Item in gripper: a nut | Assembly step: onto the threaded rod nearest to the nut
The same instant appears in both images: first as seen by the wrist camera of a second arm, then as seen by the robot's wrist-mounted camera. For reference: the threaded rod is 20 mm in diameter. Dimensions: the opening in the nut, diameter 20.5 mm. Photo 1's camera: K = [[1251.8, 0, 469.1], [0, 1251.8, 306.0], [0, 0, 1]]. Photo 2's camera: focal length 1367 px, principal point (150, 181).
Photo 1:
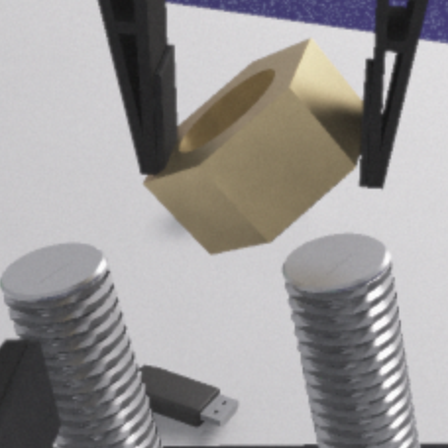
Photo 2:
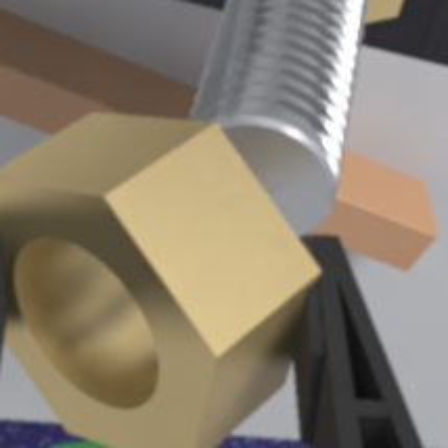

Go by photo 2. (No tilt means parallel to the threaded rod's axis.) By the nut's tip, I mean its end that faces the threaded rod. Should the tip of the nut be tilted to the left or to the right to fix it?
The tip should be tilted to the left.

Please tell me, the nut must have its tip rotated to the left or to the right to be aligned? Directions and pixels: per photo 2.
To the left.

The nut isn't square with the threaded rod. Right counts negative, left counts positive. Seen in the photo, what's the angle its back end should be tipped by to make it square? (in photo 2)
-29°

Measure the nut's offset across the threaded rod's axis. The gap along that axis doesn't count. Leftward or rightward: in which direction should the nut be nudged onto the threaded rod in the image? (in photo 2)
Rightward

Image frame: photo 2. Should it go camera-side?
No.

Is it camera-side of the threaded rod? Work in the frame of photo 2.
Yes.
